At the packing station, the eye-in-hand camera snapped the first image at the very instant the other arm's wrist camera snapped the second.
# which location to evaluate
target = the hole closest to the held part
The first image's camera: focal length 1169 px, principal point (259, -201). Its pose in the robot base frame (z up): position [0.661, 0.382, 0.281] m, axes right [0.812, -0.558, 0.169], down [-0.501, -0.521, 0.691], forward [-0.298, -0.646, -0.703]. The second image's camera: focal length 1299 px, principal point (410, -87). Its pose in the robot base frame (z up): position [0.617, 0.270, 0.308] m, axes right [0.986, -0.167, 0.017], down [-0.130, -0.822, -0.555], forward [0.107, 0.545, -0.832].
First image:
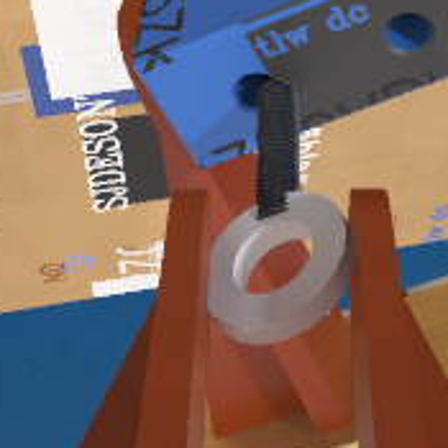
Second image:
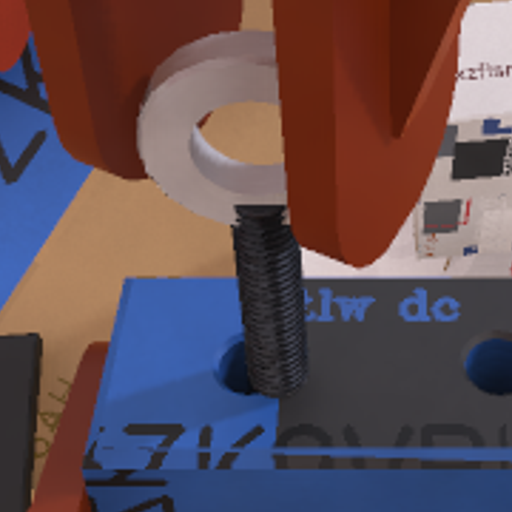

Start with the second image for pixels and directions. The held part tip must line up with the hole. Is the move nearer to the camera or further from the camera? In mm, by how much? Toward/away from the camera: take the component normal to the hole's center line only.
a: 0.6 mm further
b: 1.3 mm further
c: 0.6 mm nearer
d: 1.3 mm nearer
b
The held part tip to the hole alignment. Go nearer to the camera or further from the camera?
Further
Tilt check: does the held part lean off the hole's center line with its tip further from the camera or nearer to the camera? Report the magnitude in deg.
0 deg
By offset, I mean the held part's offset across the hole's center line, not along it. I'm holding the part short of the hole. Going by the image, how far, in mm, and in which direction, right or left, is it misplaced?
1.7 mm, right
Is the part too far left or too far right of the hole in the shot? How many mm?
Right, 1.7 mm
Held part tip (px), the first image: (278, 94)
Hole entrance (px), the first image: (256, 93)
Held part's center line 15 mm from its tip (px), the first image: (278, 208)
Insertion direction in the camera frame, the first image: [0.01, -0.43, 0.90]
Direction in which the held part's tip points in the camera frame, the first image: [0.01, -0.43, 0.90]
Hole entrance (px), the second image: (251, 362)
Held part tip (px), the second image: (278, 373)
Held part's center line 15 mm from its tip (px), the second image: (264, 211)
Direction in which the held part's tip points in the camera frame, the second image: [0.00, 0.82, 0.57]
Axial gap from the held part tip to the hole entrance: 0.2 mm
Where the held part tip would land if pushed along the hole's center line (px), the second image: (279, 374)
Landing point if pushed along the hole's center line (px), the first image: (278, 93)
